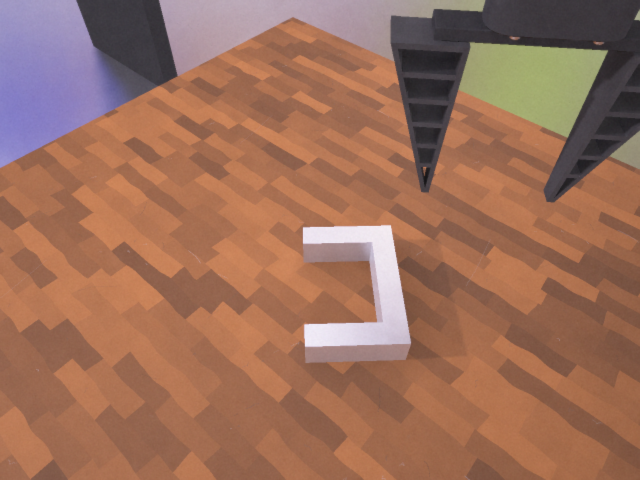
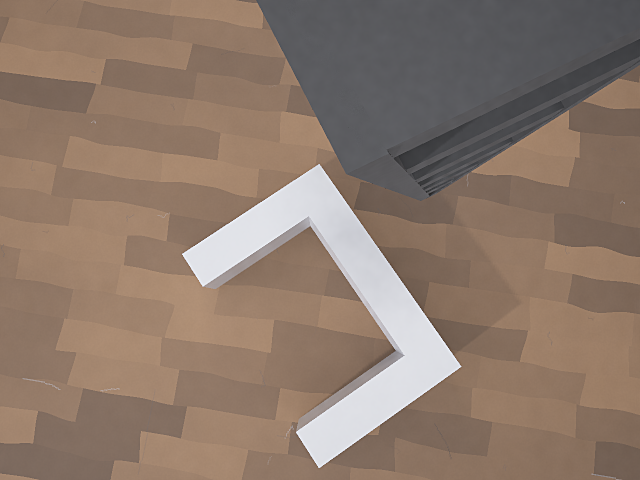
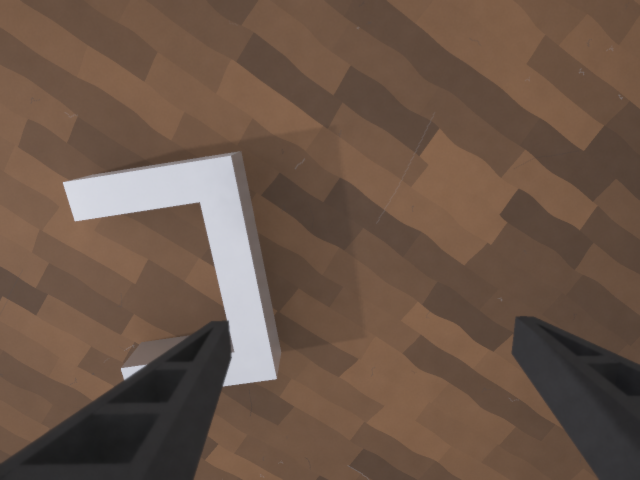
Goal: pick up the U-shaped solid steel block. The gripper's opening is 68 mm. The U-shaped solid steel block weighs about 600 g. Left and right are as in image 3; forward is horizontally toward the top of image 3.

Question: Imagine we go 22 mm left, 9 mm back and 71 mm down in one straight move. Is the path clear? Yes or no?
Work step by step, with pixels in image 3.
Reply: Path of the gripper's tip: (371, 337) to (296, 273)
Height above the table: 103 mm to 32 mm
Nothing is in the way.
Answer: Yes
